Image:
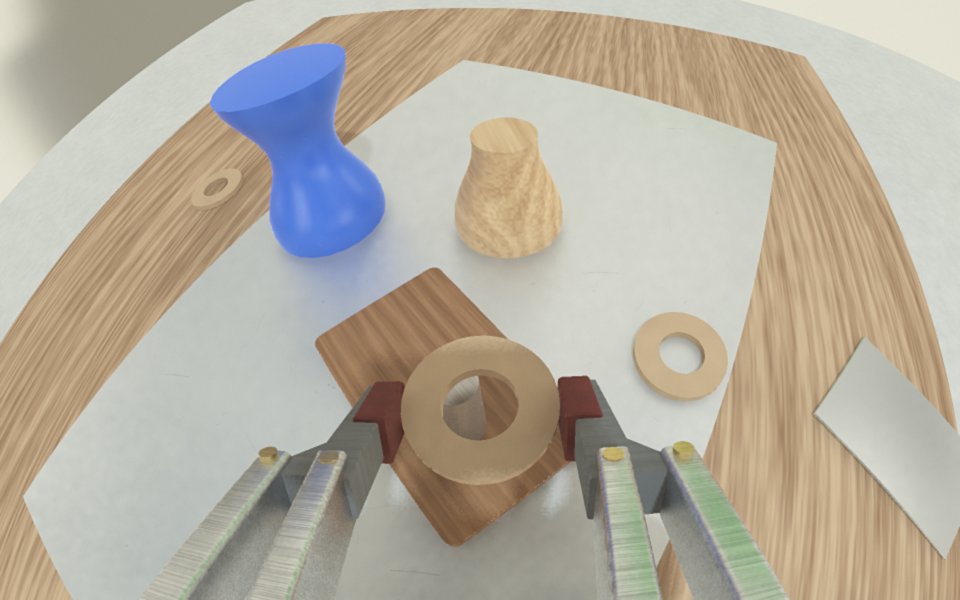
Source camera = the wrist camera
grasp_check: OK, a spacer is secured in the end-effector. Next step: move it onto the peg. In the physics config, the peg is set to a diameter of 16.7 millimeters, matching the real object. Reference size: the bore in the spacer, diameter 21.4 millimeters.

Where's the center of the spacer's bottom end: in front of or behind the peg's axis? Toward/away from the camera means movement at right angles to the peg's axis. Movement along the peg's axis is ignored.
In front

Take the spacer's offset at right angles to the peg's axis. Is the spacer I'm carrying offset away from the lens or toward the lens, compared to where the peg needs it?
It's offset toward the lens.

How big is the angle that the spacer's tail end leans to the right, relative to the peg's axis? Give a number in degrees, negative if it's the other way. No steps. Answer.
-0.4

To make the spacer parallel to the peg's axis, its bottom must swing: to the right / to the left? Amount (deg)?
Left, 0.4 degrees

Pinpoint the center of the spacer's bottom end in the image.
[480, 409]

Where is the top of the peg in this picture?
[453, 382]

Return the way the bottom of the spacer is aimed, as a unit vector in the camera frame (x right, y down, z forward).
[0.09, 0.57, 0.81]

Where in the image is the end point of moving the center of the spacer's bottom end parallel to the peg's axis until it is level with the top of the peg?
[484, 428]

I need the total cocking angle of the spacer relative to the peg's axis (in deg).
1.4 degrees
